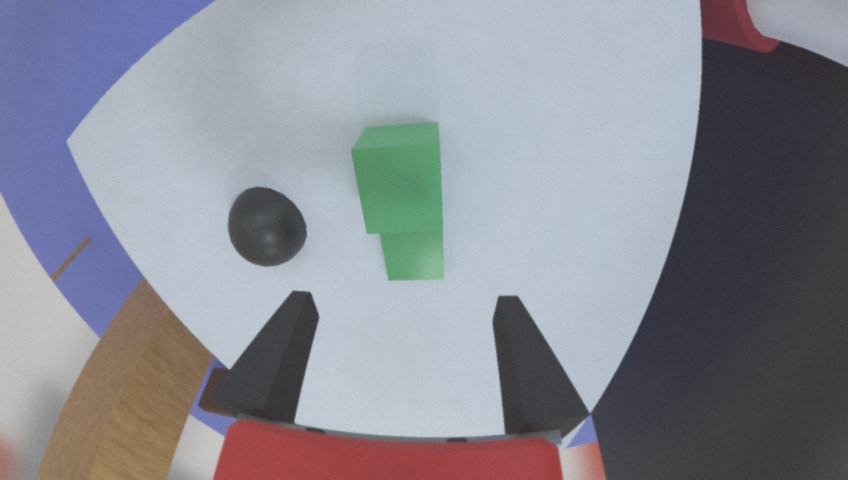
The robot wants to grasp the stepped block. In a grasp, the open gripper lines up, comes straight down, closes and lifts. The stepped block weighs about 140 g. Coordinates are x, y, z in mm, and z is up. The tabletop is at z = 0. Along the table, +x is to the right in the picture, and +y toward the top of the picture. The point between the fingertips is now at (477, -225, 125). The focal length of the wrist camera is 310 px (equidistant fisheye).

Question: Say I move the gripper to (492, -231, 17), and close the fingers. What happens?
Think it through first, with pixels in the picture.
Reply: Open fingertips: (384, 190) and (490, 192)
Their height above the table: 17 mm
Way in: a finger hits the stepped block at (371, 220).
Answer: A finger hits the stepped block on the way in.

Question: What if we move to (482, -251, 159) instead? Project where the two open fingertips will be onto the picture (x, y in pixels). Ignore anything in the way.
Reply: (326, 409) and (508, 414)

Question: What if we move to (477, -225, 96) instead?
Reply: (332, 258) and (485, 261)

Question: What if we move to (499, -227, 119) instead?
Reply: (371, 299) and (542, 299)

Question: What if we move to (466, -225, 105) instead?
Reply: (306, 270) and (465, 273)
